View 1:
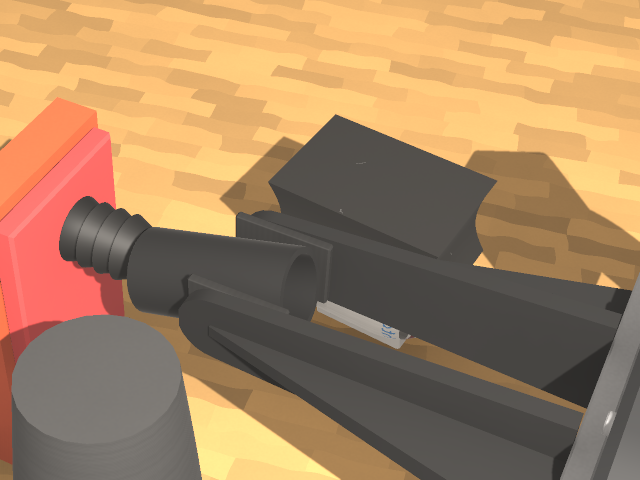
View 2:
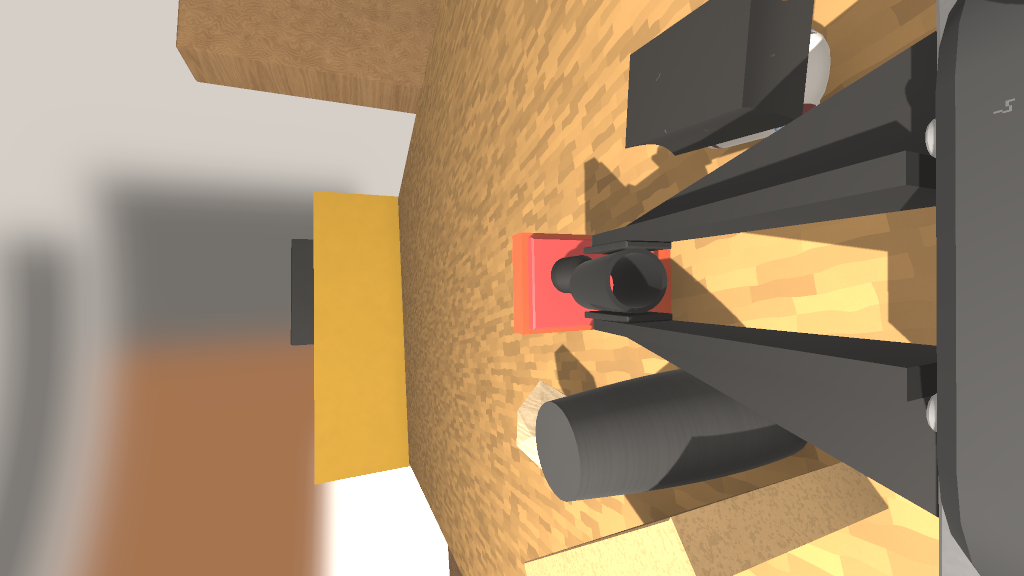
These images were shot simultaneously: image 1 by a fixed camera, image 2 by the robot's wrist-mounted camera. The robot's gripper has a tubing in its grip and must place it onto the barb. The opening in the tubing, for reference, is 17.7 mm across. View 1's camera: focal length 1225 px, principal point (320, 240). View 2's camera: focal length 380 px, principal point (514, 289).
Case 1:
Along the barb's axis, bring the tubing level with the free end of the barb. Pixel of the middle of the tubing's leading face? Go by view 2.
(586, 284)

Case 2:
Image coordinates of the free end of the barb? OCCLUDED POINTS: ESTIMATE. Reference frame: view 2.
(588, 274)

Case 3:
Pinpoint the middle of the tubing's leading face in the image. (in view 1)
(150, 269)

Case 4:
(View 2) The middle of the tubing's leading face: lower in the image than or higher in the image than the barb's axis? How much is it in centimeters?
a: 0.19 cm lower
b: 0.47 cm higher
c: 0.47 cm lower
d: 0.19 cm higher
c

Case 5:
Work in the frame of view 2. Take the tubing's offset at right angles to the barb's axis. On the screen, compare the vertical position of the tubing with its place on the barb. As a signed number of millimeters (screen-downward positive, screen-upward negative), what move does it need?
-4.7 mm

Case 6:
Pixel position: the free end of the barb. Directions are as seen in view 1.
(142, 252)

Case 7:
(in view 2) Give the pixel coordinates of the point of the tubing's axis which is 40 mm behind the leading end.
(635, 280)

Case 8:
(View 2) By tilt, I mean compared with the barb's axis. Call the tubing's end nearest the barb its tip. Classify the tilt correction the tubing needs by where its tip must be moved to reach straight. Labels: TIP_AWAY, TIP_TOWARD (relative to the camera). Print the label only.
TIP_TOWARD

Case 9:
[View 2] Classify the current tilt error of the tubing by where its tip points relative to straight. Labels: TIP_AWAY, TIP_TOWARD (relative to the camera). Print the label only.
TIP_AWAY

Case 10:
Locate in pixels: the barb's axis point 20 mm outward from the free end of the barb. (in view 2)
(616, 272)

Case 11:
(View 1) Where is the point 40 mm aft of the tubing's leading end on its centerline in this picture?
(298, 291)

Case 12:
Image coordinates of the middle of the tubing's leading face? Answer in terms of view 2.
(593, 284)

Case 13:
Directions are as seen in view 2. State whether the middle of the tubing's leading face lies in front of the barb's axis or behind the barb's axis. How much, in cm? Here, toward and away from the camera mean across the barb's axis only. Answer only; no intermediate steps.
In front, 0.08 cm

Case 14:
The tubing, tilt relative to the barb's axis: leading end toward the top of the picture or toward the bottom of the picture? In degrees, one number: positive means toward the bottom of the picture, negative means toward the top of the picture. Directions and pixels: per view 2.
2

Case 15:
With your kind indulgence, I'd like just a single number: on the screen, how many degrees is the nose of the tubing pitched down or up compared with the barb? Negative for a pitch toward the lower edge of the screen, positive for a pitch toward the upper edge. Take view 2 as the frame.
-2°

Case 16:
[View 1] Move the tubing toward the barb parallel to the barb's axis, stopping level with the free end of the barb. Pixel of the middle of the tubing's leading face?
(132, 262)

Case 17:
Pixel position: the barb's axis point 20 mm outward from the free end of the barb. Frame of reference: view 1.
(214, 279)

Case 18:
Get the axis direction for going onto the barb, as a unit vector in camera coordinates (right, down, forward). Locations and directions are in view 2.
[-0.38, -0.01, 0.93]

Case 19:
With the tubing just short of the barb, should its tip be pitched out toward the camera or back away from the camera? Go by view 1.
Out toward the camera

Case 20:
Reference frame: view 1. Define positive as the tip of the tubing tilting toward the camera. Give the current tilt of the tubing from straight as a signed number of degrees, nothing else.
-10
